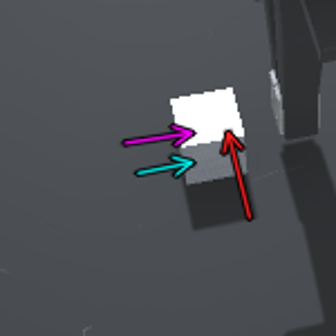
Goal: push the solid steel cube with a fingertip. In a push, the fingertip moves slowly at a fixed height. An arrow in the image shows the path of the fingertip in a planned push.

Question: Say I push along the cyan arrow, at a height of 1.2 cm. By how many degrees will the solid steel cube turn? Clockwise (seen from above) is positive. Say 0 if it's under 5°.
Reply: -18
